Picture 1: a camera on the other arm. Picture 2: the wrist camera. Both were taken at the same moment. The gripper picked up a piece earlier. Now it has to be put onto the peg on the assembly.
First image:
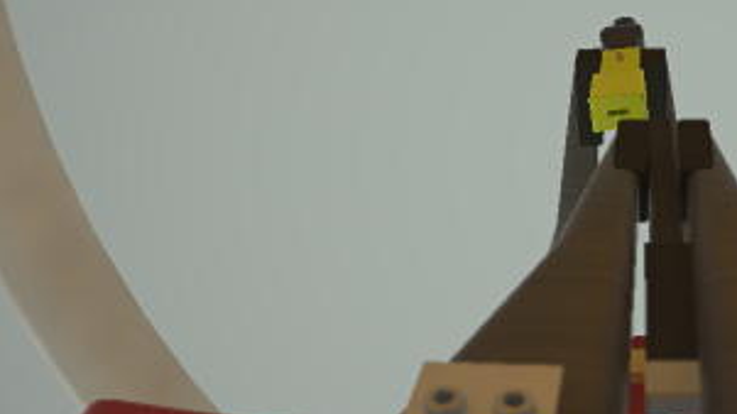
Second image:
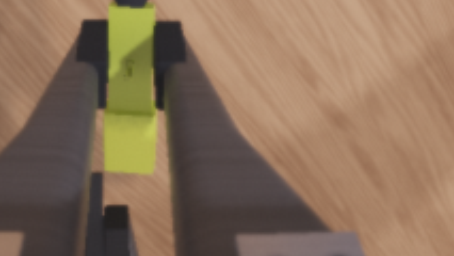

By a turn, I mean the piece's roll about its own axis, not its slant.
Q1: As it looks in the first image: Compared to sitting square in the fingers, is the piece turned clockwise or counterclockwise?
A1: Counterclockwise

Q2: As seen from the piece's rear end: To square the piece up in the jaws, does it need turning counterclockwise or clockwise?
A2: Counterclockwise

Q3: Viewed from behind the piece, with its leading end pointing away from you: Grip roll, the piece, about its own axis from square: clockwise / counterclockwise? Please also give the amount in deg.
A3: Clockwise, 6°

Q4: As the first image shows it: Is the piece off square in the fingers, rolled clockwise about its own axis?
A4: No
